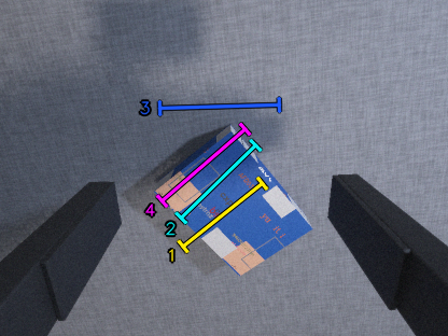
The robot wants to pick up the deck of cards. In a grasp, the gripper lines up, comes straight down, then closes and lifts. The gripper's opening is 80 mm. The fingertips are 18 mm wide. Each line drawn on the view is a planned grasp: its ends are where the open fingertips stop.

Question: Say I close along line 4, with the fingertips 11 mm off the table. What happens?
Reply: It's held firmly, and lifts cleanly.
